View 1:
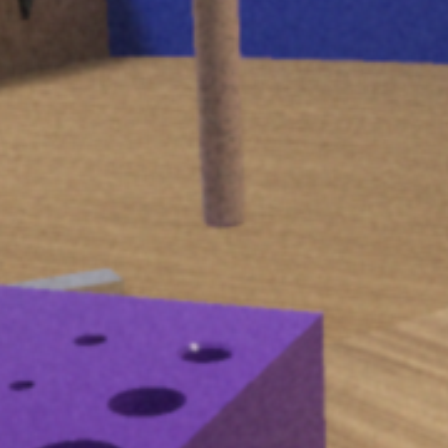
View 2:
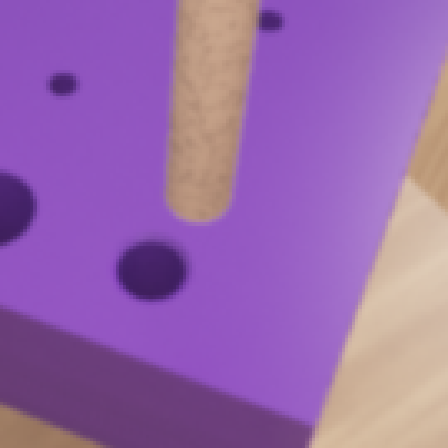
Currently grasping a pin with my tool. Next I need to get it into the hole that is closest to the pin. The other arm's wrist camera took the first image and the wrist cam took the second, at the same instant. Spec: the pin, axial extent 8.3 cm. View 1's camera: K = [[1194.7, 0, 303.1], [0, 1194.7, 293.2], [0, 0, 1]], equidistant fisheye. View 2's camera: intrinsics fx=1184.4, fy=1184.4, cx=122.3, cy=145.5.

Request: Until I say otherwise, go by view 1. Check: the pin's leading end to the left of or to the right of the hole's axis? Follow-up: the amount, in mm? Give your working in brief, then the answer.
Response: Lower end at (224, 223), hole at (207, 352)
Gap along the axis ≈ 27.9 mm
Pushed straight in, it lands at (230, 342)
Its miss has a component of 23.5 px to the right
Scale that way ≈ 4.41 px/mm
Offset = 23.5 / 4.41 = 5.3 mm
So: right, 5.3 mm

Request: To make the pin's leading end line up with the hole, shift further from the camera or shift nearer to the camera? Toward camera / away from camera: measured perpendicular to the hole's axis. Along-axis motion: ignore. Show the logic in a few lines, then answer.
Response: View 1: lower end at (224, 223), hole at (207, 352)
View 2: lower end at (197, 198), hole at (151, 267)
Let g be the gap along the axis, d the offset away from view 1's camera, and s the offset to the right in view 1
s ≈ 5.3 mm
In view 1 it looks 28.3 mm out along the axis: 0.94 g + 0.34 d = 28.3
In view 2 it looks 6.4 mm across the axis (right is positive): 1.0 d + 0.06 s = 6.4
Solving: g = 27.9 mm, d = 6.1 mm
So: nearer

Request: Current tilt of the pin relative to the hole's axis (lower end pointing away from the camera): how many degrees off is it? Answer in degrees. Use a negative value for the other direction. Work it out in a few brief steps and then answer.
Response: If it were straight, the pin would be seen about 76° from end-on
It's seen about 77° from end-on
Its upper end leans 77 - 76 = 1° further from the camera, so its lower end points nearer to the camera
So: -1
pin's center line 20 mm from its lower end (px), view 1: (220, 134)
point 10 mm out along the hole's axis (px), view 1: (204, 309)
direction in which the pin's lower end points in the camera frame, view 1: [0.03, 0.96, 0.29]
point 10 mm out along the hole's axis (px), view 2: (152, 234)
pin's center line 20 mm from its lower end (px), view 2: (206, 111)
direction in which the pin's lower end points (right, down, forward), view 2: [-0.01, 0.60, 0.80]
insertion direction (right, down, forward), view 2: [0.00, 0.60, 0.80]
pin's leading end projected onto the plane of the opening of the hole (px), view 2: (189, 294)
